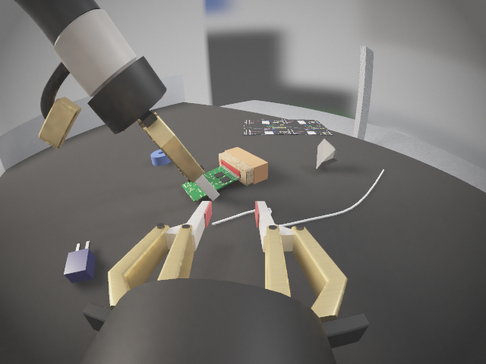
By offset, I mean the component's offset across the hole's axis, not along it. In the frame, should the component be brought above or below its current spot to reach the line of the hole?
Above
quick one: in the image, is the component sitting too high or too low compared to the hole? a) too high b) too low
b
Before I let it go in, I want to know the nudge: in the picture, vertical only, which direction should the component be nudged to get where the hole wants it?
Up
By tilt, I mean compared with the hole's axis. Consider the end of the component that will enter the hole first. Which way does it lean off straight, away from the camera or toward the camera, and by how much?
Toward the camera, 4°
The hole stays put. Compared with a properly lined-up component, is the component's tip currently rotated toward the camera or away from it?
The tip is rotated 4° toward the camera.
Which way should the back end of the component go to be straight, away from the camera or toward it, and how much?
Toward the camera, 4 degrees.
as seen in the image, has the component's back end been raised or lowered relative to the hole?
it's been lowered.
